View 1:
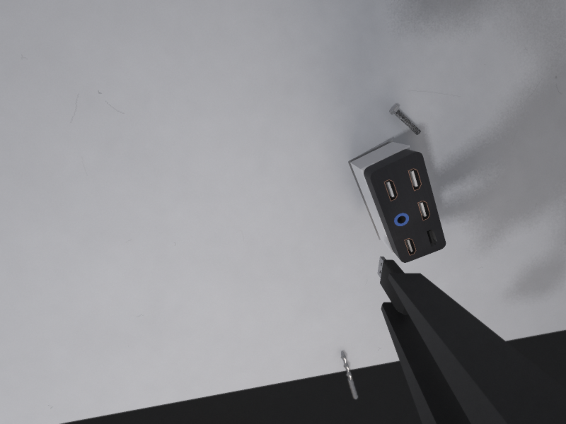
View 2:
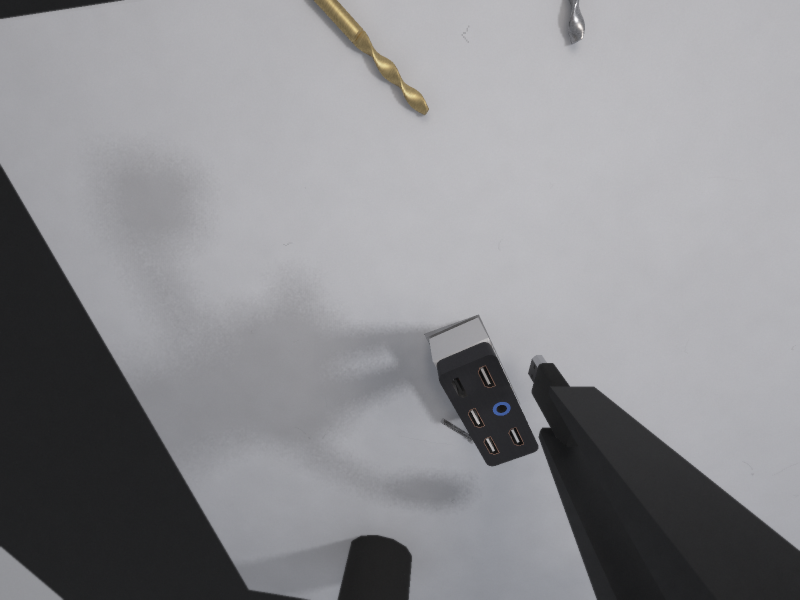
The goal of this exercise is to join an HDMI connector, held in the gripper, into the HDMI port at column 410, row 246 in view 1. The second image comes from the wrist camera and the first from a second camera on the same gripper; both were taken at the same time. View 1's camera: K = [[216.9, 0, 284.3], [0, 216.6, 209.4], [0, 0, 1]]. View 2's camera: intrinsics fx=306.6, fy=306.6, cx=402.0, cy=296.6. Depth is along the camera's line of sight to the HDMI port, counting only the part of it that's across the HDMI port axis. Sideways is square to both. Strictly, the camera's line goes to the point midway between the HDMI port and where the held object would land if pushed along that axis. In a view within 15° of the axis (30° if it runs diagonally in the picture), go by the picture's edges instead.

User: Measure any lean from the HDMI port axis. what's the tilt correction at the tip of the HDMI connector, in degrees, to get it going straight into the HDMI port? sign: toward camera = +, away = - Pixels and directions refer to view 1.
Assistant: +5.6°
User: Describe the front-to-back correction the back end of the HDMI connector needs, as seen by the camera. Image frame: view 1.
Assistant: Leaning away from the camera
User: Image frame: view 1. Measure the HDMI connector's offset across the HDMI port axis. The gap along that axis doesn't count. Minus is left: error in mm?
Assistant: -24.0 mm
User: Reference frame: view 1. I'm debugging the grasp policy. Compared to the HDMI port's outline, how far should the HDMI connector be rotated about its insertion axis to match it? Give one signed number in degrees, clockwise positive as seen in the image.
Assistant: -27.3°
